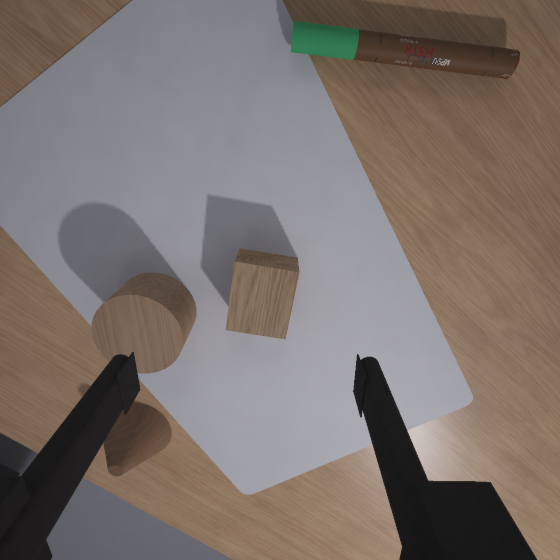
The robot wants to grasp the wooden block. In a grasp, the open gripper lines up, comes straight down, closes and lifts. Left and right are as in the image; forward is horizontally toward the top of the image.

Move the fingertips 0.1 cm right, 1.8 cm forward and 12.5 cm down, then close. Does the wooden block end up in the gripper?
No.

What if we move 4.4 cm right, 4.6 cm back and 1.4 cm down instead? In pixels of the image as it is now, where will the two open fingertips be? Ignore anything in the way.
(245, 428) and (427, 430)

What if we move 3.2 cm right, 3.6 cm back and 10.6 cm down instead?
(240, 323) and (366, 324)

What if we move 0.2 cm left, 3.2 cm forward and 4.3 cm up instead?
(57, 371) and (386, 374)
